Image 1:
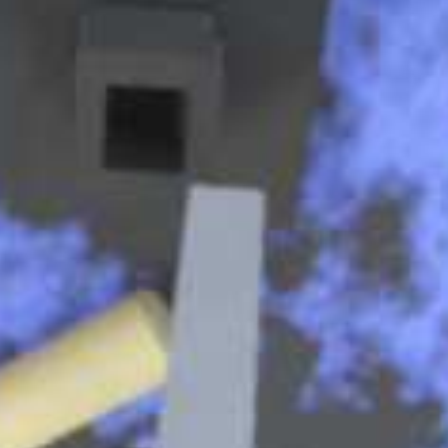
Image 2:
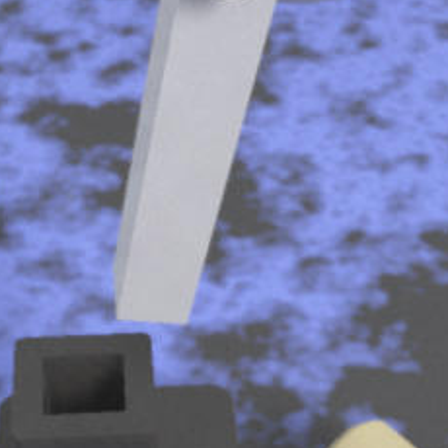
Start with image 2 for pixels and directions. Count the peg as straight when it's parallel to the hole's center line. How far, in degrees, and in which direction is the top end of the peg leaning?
10° to the right

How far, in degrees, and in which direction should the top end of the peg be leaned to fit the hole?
10° to the left

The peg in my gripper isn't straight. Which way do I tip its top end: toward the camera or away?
Away from the camera.

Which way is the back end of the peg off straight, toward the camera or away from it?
Toward the camera, by 6°.

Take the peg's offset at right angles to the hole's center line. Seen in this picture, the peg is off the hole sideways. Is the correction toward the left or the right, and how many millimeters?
Toward the left, 12.6 mm

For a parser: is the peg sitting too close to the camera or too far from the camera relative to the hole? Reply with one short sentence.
It is too far from the camera.

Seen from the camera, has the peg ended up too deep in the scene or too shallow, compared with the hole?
Too deep

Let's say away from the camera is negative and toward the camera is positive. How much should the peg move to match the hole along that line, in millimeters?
+14.4 mm
